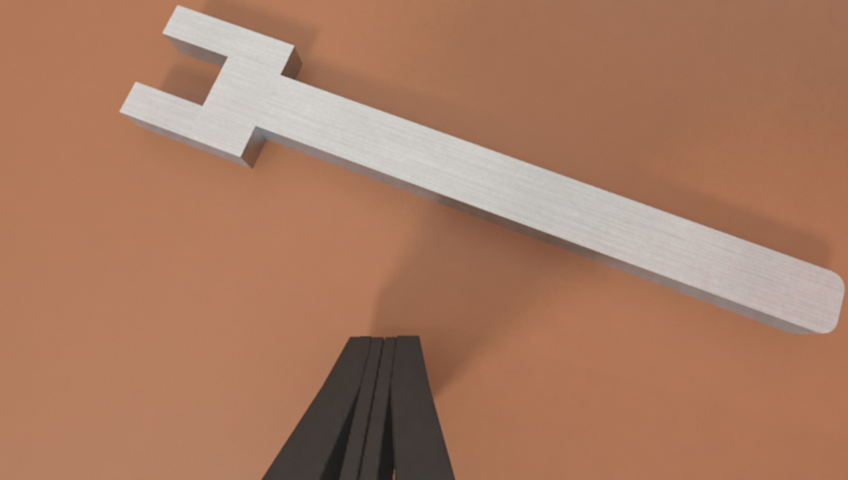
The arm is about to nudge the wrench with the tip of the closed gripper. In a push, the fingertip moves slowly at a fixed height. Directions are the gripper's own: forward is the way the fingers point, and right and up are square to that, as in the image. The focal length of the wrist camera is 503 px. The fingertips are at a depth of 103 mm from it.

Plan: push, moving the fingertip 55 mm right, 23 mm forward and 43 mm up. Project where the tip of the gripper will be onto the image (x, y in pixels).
(630, 145)

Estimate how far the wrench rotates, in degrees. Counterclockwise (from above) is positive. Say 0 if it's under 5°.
22
